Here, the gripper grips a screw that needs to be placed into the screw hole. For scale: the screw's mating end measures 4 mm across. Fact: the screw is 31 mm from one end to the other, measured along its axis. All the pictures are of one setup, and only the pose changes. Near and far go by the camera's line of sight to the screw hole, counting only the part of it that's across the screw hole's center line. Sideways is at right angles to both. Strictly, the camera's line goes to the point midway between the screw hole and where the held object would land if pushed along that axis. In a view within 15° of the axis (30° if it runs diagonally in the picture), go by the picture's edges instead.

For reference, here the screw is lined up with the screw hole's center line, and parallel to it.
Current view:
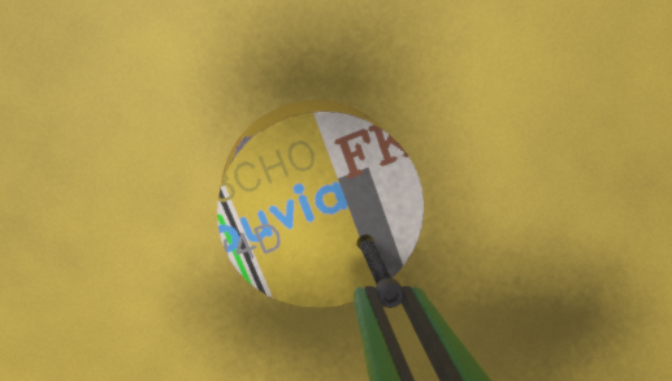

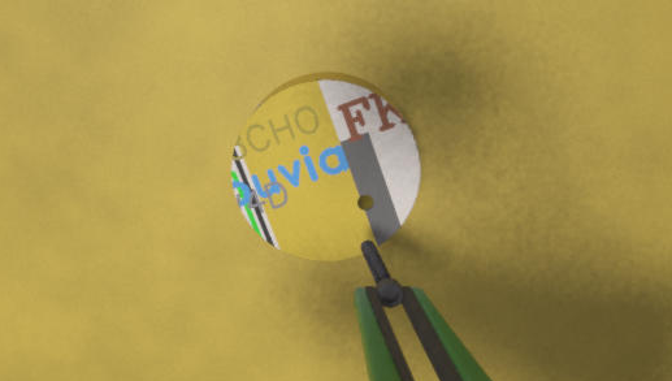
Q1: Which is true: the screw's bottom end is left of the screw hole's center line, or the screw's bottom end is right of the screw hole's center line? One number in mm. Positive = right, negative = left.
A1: -0.8
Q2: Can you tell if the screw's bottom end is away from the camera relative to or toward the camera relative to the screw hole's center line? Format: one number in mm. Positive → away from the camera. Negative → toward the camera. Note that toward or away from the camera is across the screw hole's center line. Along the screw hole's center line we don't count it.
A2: +5.6

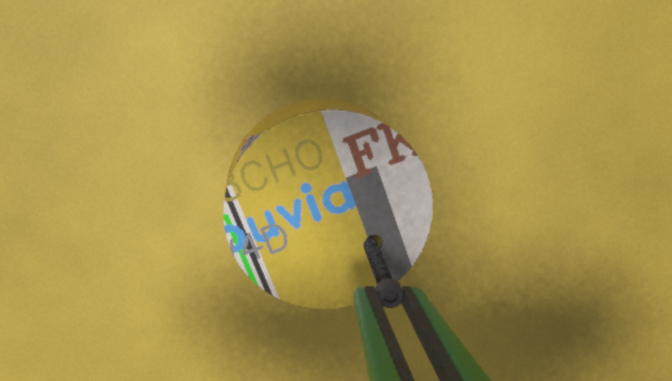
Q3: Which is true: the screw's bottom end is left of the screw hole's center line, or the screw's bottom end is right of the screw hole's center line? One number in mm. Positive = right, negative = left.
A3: -1.1
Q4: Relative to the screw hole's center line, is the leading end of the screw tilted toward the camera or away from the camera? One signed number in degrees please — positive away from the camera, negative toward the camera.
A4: -0.9

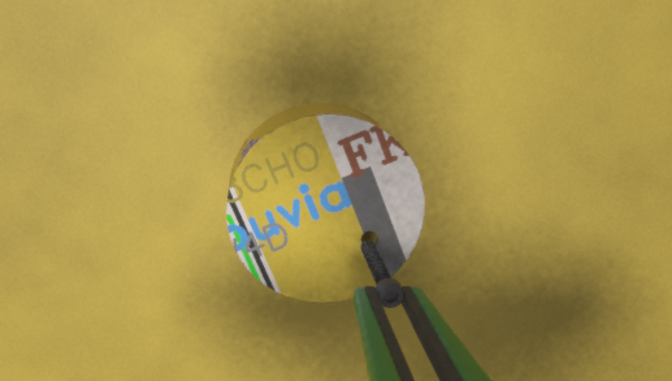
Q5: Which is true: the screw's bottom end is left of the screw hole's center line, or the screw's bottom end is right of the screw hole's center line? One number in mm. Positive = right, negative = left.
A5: -1.4
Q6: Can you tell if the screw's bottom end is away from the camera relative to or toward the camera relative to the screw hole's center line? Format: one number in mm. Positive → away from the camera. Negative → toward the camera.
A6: -2.5
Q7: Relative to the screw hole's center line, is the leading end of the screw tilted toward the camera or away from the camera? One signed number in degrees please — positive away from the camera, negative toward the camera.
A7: +0.1

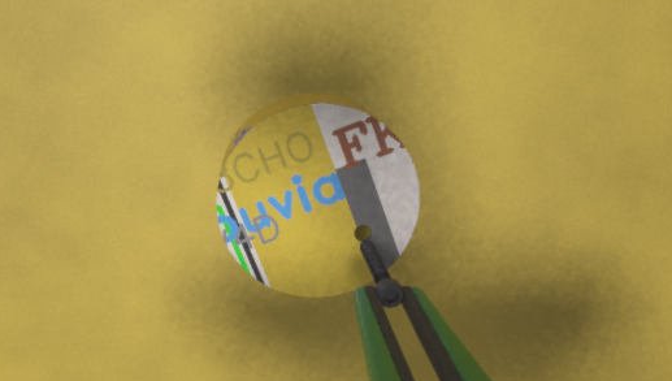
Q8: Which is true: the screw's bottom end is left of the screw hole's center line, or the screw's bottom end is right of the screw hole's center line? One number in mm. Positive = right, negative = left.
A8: -0.7
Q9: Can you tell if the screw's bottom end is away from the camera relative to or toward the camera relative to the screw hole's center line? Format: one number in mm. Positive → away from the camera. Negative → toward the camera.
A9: +1.5
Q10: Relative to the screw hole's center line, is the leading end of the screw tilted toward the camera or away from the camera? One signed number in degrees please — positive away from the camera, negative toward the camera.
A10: -0.1

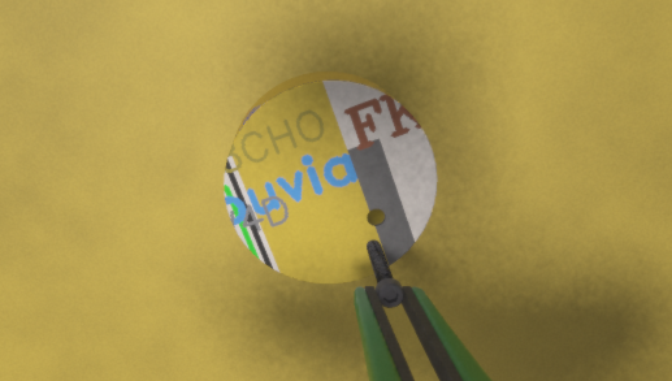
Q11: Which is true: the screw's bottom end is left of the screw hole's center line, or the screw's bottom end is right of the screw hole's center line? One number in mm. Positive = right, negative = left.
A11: -3.4
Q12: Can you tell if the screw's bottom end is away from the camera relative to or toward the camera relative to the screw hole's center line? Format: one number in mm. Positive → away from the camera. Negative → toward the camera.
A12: +7.5
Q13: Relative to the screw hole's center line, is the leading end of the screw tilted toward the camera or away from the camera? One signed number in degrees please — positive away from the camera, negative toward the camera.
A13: 0.0
